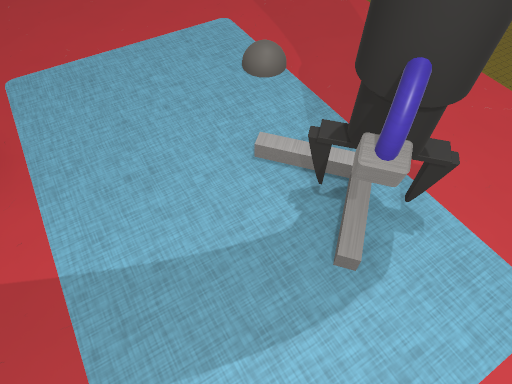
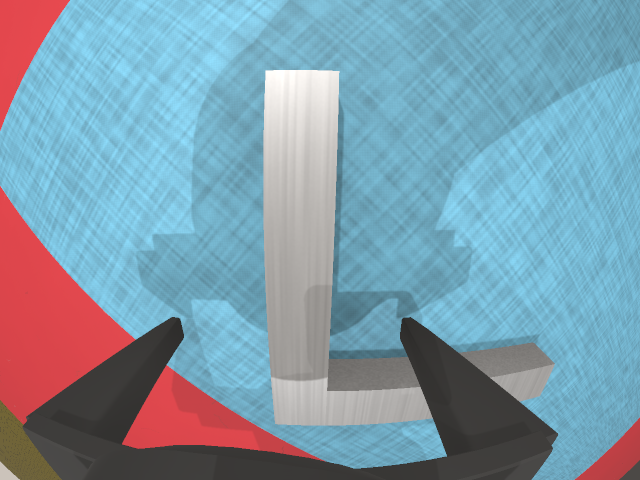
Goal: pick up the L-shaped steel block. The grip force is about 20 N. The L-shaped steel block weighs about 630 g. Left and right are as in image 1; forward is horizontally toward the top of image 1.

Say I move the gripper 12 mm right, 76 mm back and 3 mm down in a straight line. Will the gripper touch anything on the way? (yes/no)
yes
